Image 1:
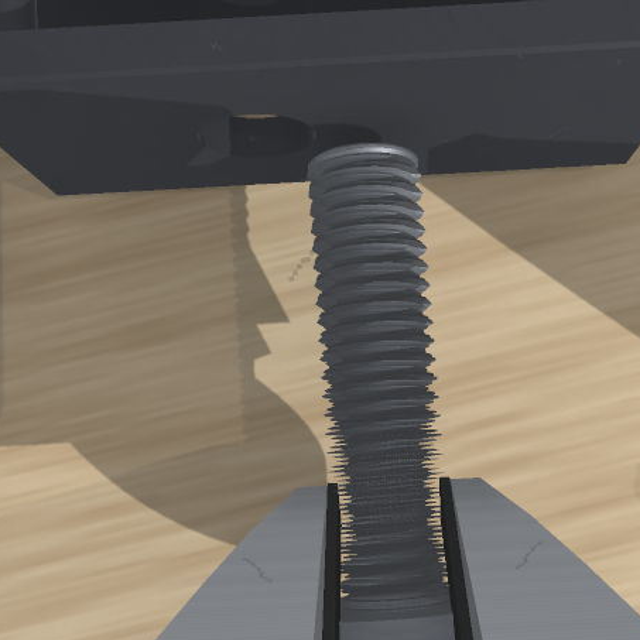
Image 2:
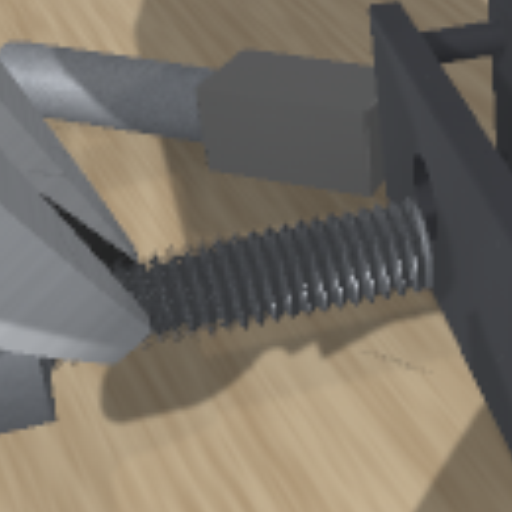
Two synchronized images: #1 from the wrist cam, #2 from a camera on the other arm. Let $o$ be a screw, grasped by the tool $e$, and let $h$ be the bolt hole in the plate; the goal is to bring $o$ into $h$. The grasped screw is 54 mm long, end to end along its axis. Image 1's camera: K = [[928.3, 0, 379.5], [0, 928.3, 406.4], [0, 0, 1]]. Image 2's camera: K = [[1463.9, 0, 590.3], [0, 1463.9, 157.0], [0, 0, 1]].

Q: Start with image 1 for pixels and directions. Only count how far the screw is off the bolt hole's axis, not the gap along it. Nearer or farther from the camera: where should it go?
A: farther
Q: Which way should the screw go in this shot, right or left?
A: It should go left.
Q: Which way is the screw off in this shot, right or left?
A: It's off to the right.
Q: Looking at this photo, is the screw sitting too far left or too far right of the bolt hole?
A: It's sitting too far right.
